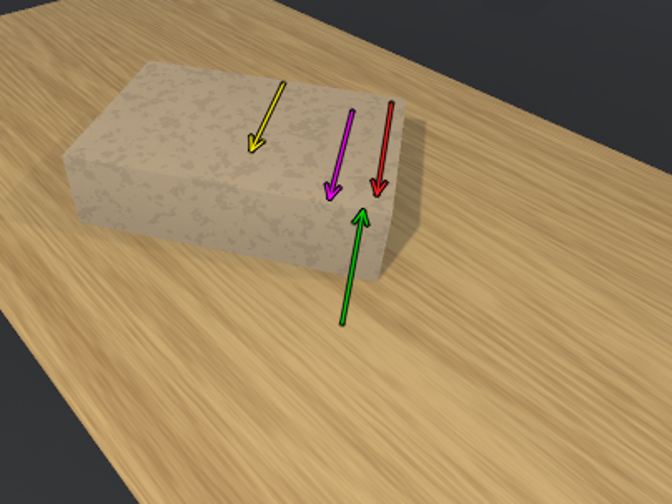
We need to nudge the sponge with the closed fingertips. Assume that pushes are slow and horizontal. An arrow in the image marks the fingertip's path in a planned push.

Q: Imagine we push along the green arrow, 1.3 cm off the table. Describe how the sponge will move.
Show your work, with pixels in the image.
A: The push goes from (342, 324) to (363, 210).
In the image, it goes mostly up.
The center of mass is at (250, 158).
The push's line passes right of the center of mass.
Pushing up, right of the center of mass, turns it counterclockwise.
Answer: It slides, and turns counterclockwise by about 20° (seen from above).
